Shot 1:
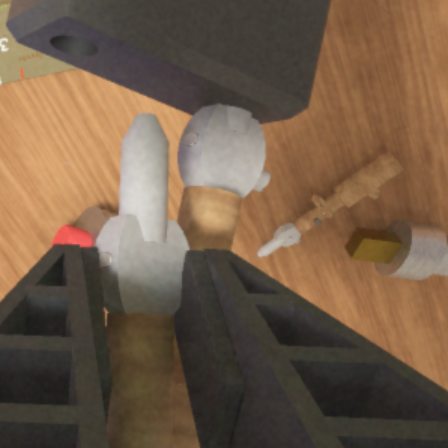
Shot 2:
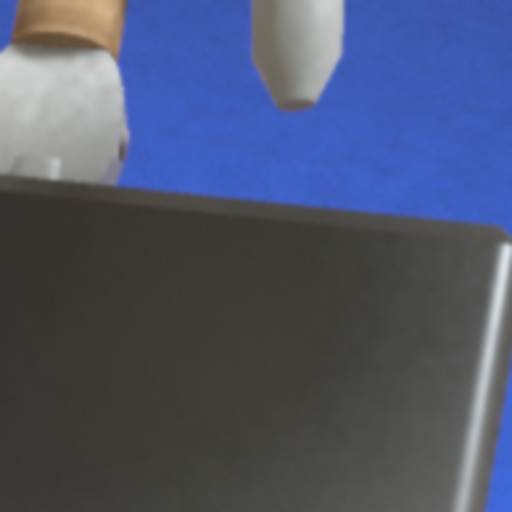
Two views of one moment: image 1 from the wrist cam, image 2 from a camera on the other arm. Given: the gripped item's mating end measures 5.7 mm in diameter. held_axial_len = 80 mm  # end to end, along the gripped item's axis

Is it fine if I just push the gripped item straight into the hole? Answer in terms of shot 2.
Not yet. Tilt the gripped item's tail end 9° to the right and 6° further from the camera, pivoting on its tip. Move the gripped item 8 mm to the right and 6 mm further from the camera. Then slide it straight in.

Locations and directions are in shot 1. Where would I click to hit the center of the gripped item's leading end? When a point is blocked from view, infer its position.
[145, 115]

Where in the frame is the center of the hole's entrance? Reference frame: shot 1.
[73, 46]

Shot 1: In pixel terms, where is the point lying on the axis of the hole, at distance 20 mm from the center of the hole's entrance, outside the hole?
[37, 203]

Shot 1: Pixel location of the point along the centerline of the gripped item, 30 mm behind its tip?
[139, 366]

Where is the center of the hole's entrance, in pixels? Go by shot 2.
[403, 252]

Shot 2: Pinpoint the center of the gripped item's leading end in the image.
[296, 105]

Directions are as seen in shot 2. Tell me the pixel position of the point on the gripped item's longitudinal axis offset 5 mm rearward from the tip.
[296, 28]

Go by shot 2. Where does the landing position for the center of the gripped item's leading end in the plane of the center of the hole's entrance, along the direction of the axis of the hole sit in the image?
[277, 208]

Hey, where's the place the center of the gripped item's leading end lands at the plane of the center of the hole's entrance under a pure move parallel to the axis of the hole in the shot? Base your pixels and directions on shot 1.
[158, 61]
